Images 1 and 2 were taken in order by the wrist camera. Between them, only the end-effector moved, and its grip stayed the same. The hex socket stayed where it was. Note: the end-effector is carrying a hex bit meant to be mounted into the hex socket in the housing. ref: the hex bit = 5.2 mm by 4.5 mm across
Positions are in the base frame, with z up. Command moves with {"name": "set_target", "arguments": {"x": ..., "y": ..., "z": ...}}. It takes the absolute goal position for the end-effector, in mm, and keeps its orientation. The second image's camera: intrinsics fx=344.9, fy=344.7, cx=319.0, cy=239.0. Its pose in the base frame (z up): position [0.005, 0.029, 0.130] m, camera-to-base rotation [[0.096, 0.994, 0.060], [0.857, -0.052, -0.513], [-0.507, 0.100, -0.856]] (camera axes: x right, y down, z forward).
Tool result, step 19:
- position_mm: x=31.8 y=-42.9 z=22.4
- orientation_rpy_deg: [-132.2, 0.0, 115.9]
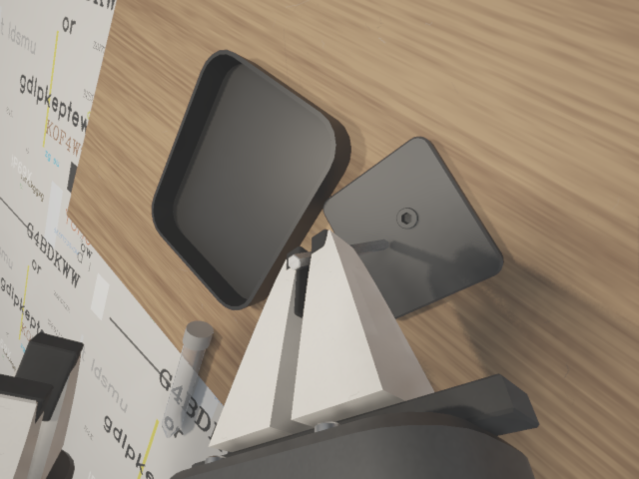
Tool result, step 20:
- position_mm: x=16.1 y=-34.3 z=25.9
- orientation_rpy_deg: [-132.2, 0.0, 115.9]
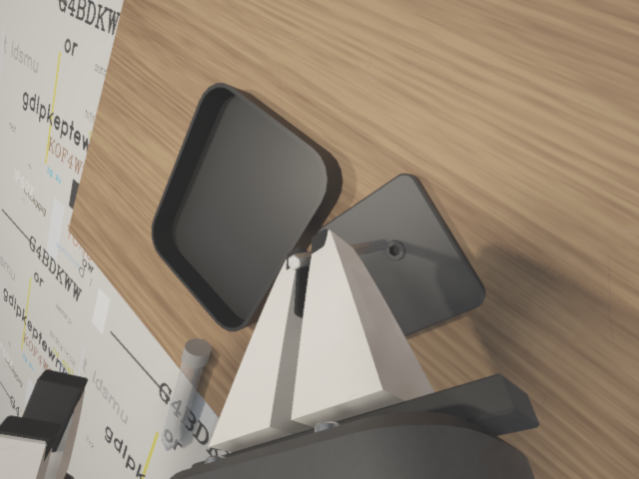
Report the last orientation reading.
[-132.2, 0.0, 115.9]

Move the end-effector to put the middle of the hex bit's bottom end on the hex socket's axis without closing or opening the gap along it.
{"name": "set_target", "arguments": {"x": 20.2, "y": -32.3, "z": 25.9}}

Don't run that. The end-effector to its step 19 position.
{"name": "set_target", "arguments": {"x": 31.8, "y": -42.9, "z": 22.4}}

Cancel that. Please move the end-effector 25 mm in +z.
{"name": "set_target", "arguments": {"x": 16.1, "y": -34.3, "z": 50.9}}
